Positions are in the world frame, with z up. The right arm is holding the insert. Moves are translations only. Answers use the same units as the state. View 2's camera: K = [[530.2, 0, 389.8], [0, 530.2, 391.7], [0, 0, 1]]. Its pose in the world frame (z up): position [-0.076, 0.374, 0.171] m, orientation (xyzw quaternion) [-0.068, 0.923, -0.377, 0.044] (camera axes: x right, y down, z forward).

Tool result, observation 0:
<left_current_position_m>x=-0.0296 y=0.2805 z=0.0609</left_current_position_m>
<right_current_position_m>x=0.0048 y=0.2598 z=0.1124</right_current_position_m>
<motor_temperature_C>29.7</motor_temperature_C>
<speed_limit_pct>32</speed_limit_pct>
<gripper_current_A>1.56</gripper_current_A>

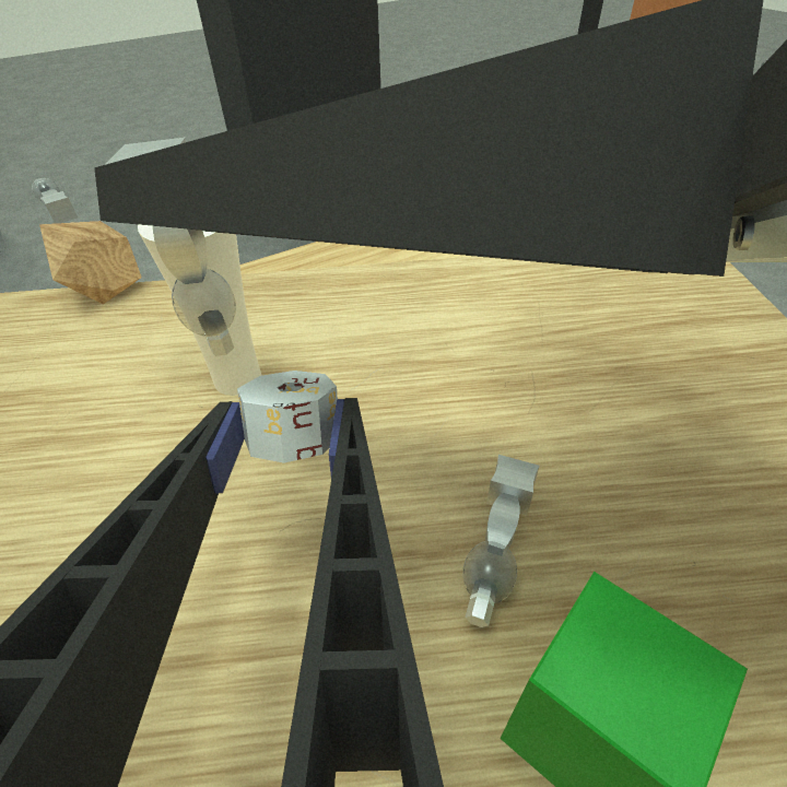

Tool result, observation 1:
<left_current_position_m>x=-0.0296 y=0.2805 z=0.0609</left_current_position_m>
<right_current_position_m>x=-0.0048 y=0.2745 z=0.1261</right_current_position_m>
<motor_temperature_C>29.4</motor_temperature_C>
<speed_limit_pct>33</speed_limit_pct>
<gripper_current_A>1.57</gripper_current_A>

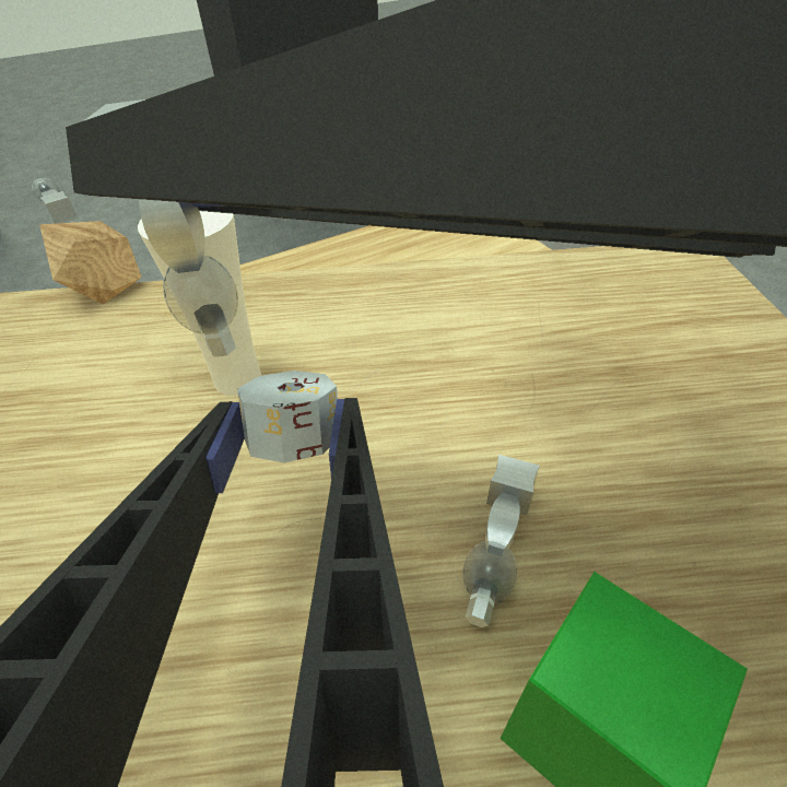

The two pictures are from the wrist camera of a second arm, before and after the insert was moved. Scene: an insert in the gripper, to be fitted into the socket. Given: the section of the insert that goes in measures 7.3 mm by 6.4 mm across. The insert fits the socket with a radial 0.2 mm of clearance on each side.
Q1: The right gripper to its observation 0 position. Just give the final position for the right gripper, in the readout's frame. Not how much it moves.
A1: x=0.0048 y=0.2598 z=0.1124
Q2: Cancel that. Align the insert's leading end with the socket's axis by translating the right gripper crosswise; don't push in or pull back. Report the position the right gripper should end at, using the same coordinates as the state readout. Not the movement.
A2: x=-0.0220 y=0.2723 z=0.1264
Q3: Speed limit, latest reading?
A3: 33%
